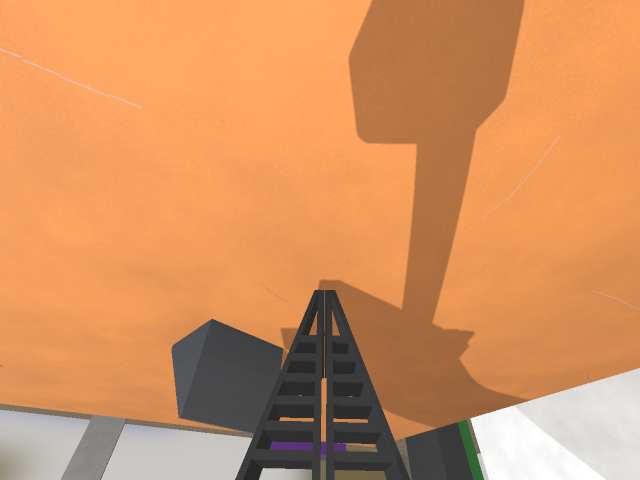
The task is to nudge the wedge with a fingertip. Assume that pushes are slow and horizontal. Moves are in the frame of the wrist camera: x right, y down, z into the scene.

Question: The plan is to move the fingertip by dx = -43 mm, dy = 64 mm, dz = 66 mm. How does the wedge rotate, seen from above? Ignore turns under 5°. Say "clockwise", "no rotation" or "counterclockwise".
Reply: clockwise
